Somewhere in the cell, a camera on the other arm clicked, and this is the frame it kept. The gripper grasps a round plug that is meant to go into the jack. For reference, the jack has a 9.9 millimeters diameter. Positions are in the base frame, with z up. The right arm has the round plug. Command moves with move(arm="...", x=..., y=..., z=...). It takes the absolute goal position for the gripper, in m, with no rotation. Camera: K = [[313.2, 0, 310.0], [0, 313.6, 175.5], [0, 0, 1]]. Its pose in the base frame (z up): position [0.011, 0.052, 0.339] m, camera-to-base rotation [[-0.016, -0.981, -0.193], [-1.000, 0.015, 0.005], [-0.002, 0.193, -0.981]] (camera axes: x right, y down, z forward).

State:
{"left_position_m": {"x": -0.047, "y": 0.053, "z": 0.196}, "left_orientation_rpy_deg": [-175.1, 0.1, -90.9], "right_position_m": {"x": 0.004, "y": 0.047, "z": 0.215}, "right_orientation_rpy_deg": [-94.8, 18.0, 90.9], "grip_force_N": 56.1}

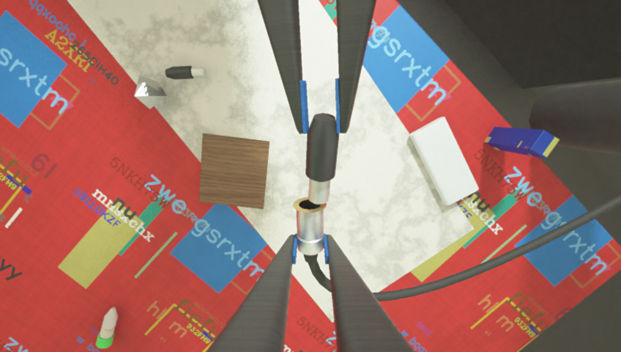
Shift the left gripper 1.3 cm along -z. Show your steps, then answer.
Now at {"x": -0.047, "y": 0.053, "z": 0.196}
Move by {"x": 0.000, "y": 0.000, "z": -0.013}
x: -0.047 + 0.000 = -0.047
y: 0.053 + 0.000 = 0.053
z: 0.196 - 0.013 = 0.183
So: move(arm="left", x=-0.047, y=0.053, z=0.183)

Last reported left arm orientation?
[-175.1, 0.1, -90.9]

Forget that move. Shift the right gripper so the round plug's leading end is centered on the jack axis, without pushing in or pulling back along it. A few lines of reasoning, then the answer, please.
Now at {"x": 0.004, "y": 0.047, "z": 0.215}
Move by {"x": 0.000, "y": 0.004, "z": 0.000}
x: 0.004 + 0.000 = 0.004
y: 0.047 + 0.004 = 0.051
z: 0.215 + 0.000 = 0.215
So: move(arm="right", x=0.004, y=0.051, z=0.215)
